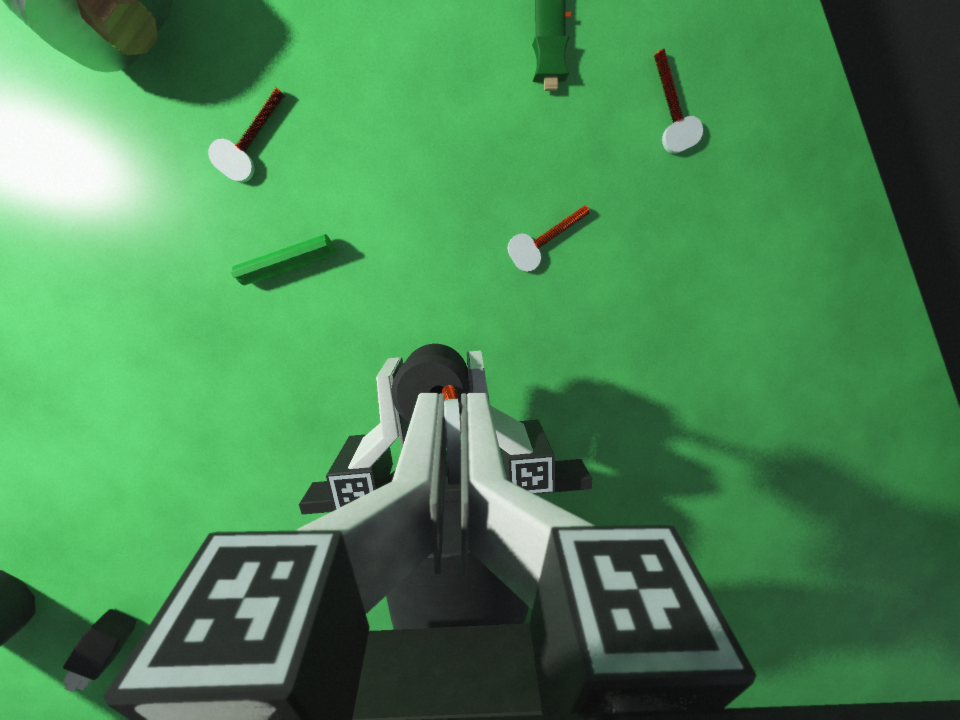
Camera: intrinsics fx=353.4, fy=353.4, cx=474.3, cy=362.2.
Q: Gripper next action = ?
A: Swing the grasped thumb screw's rear end 3.2° to the left, pivoting on its tip. Shift the grasped thumb screw 0.3 cm to the left and 0.2 cm away from the viewer. Then push it straight in.
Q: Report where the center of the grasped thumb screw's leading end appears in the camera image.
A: (449, 391)
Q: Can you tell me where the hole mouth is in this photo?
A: (438, 394)
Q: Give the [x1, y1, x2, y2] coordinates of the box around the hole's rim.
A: [429, 385, 448, 403]
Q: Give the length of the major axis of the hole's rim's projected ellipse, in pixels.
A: 19
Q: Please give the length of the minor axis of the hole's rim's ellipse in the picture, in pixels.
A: 18
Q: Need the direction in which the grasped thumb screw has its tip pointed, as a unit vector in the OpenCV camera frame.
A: [-0.09, -0.21, 0.97]
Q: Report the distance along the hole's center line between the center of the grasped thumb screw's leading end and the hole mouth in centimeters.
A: 0.0 cm
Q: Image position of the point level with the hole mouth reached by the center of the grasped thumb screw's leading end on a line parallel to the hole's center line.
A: (449, 391)
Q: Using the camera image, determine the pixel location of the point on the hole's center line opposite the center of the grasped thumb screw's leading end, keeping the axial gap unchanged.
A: (438, 394)
